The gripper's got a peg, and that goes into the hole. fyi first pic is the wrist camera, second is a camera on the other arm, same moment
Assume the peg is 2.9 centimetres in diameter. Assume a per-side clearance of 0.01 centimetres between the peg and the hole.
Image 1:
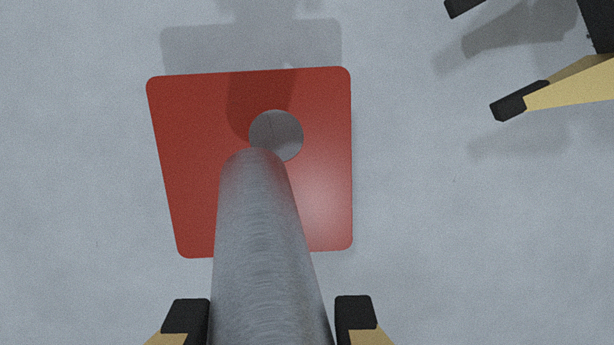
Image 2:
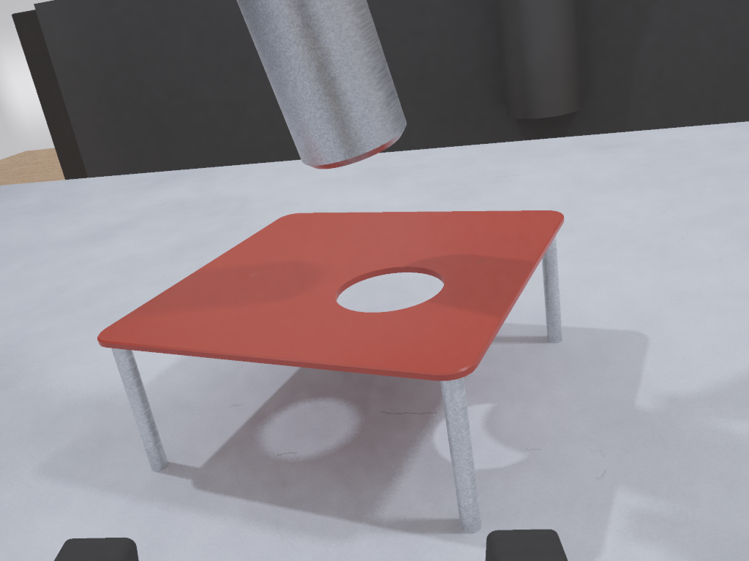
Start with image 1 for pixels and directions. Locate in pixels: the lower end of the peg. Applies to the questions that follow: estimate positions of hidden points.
(253, 175)

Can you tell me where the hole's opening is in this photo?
(276, 137)

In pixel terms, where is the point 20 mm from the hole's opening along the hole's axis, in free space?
(273, 148)

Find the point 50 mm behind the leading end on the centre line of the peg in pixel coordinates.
(261, 247)

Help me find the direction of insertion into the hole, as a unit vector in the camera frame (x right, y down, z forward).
[-0.02, -0.33, 0.94]

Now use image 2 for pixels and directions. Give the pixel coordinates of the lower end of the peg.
(356, 147)

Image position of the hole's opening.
(389, 288)

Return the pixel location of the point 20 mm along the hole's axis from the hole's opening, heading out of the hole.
(378, 217)

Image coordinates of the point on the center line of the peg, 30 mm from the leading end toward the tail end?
(314, 34)

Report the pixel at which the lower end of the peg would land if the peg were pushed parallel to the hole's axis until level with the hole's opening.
(377, 275)

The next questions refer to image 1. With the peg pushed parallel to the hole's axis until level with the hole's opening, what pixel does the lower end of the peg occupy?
(261, 151)

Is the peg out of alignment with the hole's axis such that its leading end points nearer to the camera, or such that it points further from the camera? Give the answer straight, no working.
nearer

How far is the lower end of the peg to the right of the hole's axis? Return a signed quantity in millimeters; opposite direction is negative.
-5

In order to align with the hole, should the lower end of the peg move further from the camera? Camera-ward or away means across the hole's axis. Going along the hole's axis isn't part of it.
no

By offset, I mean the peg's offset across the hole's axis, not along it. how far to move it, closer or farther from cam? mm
closer, 10 mm

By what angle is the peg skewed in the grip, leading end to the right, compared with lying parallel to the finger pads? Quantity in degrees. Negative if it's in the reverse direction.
-9
